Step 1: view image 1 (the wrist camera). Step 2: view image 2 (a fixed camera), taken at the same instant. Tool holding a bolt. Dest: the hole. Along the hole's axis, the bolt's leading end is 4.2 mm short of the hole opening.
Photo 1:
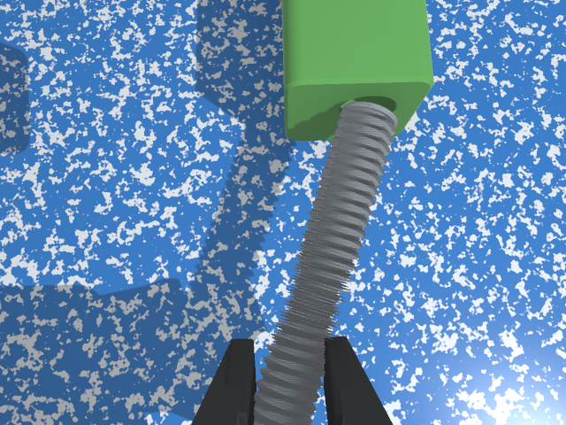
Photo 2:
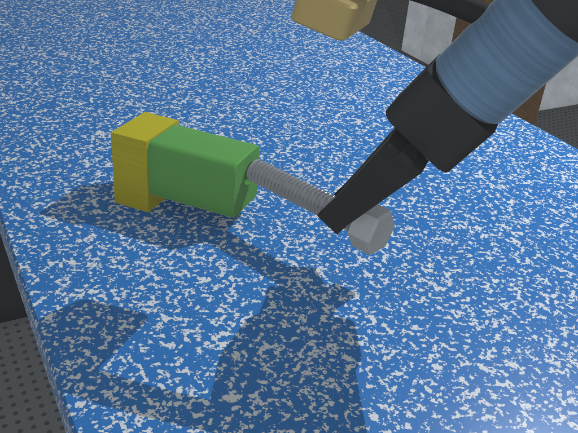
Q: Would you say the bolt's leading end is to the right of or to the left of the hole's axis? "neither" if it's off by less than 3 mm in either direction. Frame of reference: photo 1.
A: neither
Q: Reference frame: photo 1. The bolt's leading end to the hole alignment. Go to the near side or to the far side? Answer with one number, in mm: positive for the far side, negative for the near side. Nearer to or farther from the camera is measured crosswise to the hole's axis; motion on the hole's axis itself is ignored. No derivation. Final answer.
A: 4.4
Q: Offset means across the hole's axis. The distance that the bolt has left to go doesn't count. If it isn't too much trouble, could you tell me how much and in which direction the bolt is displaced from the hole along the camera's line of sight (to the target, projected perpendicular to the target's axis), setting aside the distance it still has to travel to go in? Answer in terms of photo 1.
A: 4.4 mm toward the camera
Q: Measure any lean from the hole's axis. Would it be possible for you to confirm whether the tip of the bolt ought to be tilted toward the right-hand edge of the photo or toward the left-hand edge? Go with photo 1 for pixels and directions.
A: It ought to be tilted toward the left-hand edge.
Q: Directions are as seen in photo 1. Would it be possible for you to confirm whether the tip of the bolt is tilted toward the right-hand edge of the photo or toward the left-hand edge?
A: It is tilted toward the right-hand edge.
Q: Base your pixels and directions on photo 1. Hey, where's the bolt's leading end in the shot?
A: (369, 115)
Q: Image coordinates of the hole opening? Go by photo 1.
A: (367, 109)
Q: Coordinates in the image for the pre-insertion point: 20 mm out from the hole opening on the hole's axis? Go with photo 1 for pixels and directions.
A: (370, 163)
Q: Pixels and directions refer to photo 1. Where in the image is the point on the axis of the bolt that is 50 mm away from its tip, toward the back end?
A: (327, 255)
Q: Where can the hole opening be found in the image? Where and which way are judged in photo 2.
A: (249, 173)
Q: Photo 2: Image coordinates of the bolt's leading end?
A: (254, 169)
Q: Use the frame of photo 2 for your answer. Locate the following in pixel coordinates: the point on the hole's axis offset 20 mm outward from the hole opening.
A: (272, 179)
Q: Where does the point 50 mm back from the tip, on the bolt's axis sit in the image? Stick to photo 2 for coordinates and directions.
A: (300, 193)
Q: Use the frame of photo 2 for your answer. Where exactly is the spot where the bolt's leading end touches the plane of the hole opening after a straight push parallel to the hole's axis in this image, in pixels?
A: (250, 168)
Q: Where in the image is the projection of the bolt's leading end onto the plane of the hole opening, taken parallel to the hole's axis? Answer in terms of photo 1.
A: (369, 103)
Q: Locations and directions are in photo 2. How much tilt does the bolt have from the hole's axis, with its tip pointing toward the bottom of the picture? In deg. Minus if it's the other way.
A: -9.7
